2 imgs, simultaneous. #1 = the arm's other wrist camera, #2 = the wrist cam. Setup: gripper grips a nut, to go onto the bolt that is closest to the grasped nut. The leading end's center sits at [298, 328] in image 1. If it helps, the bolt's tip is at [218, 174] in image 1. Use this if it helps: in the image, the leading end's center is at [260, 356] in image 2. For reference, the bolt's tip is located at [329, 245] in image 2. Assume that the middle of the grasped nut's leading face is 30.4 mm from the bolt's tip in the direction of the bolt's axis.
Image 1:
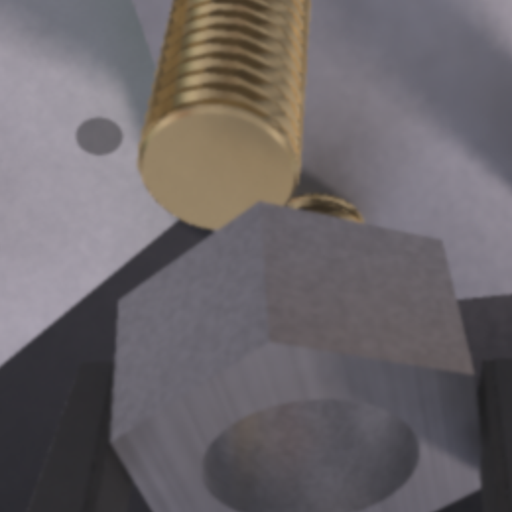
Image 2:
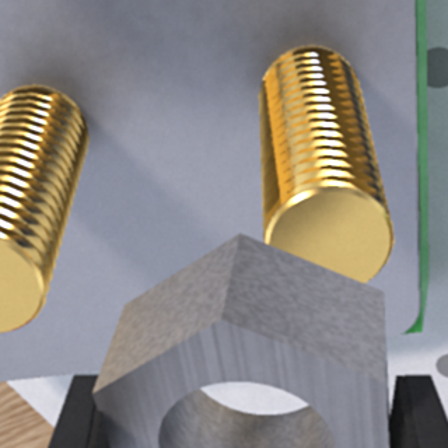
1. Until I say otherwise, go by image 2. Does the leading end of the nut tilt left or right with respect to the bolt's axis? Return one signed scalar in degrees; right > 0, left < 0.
6
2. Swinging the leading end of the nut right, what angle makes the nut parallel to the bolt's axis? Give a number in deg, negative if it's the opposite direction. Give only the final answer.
-6
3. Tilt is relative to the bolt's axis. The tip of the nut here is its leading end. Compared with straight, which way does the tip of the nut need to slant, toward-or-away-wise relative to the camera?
Toward the camera
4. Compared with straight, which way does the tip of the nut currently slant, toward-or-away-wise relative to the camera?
Away from the camera
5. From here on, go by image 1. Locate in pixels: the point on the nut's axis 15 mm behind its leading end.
[308, 426]
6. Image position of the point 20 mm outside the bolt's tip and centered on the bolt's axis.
[204, 272]
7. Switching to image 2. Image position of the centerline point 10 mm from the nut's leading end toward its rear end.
[254, 399]
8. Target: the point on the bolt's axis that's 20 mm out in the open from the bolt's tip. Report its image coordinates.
[338, 313]
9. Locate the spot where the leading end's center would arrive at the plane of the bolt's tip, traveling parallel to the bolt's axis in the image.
[258, 247]
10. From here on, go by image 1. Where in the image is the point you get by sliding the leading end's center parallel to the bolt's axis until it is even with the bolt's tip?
[306, 172]
